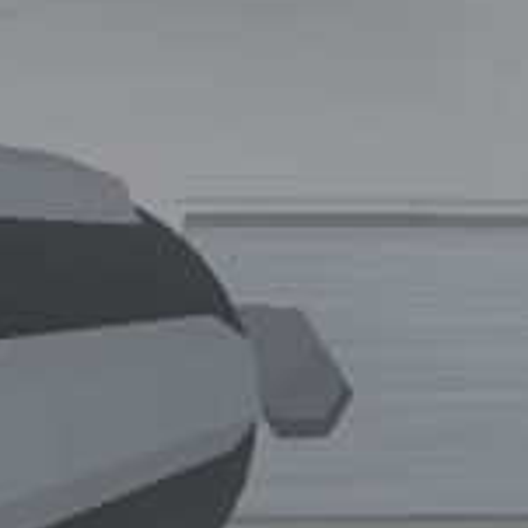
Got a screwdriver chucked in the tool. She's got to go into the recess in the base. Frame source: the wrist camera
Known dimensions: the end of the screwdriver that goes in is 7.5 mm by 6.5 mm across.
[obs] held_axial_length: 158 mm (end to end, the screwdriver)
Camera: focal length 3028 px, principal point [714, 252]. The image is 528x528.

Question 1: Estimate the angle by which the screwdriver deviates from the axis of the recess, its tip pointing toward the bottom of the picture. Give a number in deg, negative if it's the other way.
7

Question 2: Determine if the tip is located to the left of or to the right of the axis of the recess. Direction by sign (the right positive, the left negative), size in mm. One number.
-1.9

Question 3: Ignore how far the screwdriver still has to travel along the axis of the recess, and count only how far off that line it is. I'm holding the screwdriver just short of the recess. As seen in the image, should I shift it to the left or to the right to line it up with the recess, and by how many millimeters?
To the right, 1.9 mm

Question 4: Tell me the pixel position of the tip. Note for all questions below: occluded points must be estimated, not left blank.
[276, 351]

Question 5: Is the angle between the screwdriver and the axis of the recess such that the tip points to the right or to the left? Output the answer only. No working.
Right

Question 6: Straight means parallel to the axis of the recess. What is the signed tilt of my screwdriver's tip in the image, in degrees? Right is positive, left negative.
8°

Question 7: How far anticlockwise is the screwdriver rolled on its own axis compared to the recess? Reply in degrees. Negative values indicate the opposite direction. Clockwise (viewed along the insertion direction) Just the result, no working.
1

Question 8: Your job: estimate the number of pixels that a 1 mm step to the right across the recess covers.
13.1

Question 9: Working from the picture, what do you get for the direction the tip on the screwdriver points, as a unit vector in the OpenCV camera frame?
[-0.01, 0.00, 1.00]

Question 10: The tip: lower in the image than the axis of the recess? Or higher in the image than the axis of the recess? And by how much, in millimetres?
Higher, 4.2 mm

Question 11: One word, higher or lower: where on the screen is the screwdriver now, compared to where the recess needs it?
higher

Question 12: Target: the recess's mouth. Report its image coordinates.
[301, 394]

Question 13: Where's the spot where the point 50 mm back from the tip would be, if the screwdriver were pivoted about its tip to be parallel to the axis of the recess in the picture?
[280, 477]
